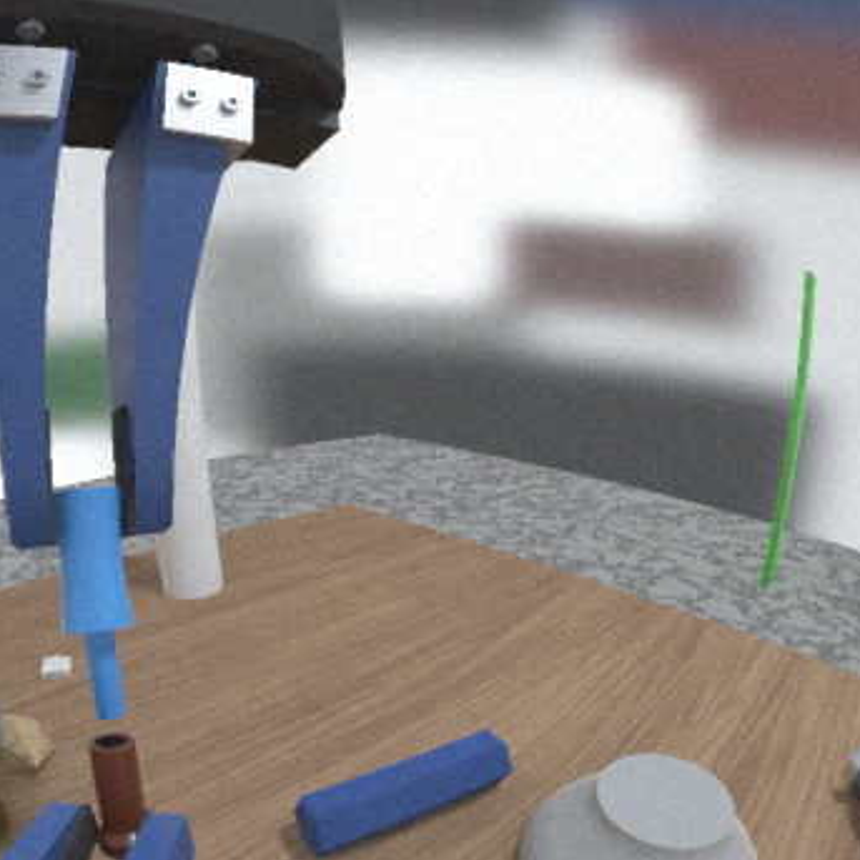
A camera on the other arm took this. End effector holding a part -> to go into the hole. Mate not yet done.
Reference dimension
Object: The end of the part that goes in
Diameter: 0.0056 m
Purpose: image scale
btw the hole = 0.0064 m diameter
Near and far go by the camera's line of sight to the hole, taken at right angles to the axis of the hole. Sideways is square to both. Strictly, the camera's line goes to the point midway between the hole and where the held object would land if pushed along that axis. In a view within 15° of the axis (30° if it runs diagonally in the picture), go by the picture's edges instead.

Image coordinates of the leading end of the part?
[111, 715]
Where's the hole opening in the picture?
[111, 741]
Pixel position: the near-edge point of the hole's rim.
[112, 748]
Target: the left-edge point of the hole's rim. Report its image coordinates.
[94, 743]
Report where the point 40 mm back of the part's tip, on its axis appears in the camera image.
[85, 495]
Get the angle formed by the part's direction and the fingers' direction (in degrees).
2.4°
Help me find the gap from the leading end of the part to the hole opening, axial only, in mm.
4.7 mm
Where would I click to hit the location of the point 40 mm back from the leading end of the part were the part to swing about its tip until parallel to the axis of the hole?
[94, 494]
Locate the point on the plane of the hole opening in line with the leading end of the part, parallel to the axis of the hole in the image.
[114, 739]
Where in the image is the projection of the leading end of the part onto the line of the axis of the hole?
[108, 717]
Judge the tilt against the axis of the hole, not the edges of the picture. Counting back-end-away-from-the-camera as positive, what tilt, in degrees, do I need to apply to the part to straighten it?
-5.6 degrees
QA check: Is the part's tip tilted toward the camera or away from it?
The tip is tilted 5.6° toward the camera.
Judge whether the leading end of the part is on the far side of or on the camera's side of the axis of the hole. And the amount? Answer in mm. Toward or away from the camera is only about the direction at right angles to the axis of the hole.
Far side, 0.9 mm
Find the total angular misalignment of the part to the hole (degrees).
6.0°
